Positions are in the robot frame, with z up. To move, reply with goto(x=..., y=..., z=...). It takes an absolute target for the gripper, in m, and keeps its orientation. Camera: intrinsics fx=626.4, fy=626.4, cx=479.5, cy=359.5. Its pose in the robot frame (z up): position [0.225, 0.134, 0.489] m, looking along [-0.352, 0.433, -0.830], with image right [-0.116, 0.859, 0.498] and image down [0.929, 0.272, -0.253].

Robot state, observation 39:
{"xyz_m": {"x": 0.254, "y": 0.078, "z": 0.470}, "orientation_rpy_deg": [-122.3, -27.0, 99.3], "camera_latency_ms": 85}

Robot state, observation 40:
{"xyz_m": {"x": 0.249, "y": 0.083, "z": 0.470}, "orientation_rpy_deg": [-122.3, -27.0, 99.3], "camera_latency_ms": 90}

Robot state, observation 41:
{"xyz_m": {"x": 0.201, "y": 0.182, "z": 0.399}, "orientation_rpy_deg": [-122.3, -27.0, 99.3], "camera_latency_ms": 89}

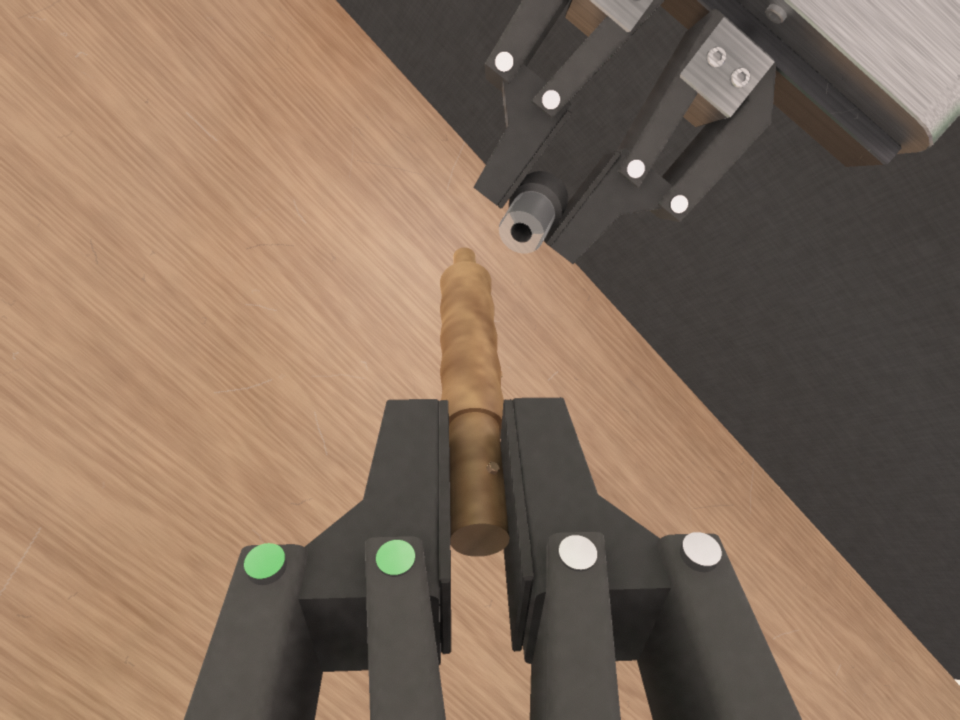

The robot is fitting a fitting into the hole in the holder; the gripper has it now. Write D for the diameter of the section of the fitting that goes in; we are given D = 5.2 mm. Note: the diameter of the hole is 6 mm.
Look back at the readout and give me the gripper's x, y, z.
{"x": 0.201, "y": 0.182, "z": 0.399}
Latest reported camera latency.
89 ms
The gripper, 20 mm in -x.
goto(x=0.181, y=0.182, z=0.399)
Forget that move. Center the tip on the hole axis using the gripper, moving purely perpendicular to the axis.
goto(x=0.205, y=0.190, z=0.399)
